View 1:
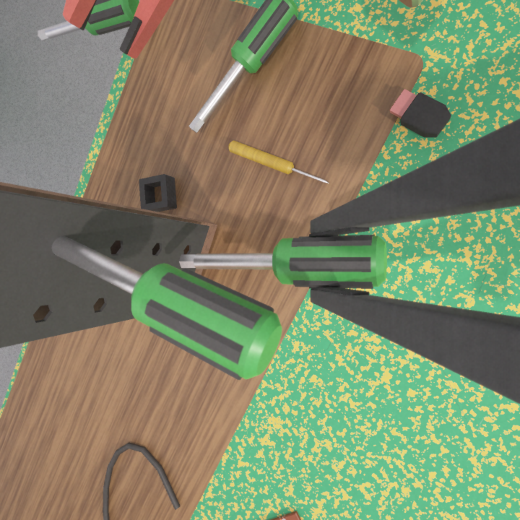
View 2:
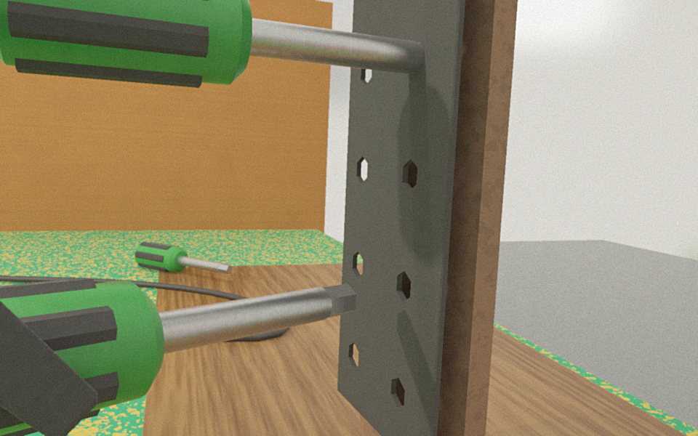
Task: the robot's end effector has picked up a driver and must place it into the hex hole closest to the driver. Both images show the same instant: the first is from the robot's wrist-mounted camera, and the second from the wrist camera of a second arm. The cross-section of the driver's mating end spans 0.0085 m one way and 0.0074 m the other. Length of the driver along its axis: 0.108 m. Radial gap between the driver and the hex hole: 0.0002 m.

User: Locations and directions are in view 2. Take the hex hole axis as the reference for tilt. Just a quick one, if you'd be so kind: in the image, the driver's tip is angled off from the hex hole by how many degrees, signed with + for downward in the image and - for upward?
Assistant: -4°
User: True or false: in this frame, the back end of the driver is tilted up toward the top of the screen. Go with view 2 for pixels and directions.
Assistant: False
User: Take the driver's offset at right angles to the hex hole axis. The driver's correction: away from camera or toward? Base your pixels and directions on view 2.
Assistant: Toward the camera.
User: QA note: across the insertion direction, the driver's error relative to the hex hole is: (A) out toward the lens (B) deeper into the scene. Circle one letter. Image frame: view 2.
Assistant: B
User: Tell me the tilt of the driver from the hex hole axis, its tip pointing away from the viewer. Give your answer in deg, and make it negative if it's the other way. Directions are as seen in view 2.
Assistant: 21
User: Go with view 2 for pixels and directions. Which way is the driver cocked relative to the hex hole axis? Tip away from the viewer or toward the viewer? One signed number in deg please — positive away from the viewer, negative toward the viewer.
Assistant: 21
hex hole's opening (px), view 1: [157, 249]
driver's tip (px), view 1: [182, 261]
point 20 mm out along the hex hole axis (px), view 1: [185, 262]
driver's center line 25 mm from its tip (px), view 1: [221, 261]
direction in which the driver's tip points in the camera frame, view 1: [-0.92, 0.00, 0.40]
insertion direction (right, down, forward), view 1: [-0.87, -0.36, 0.35]
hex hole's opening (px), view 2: [403, 286]
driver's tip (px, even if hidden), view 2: [347, 298]
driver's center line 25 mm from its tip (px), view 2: [274, 312]
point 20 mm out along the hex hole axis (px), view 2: [338, 290]
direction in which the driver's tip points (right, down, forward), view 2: [0.70, -0.03, 0.71]
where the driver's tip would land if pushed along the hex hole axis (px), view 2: [401, 294]
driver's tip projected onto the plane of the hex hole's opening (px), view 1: [159, 250]
